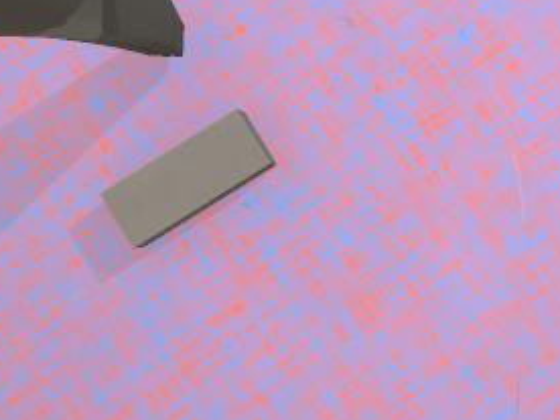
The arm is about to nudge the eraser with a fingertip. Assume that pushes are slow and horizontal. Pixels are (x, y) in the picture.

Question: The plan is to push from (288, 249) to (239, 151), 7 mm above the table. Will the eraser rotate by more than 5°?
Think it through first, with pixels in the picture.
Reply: In the picture, it goes mostly up.
The center of mass is at (190, 178).
The push's line passes right of the center of mass.
Pushing up, right of the center of mass, turns it counterclockwise.
Answer: Yes
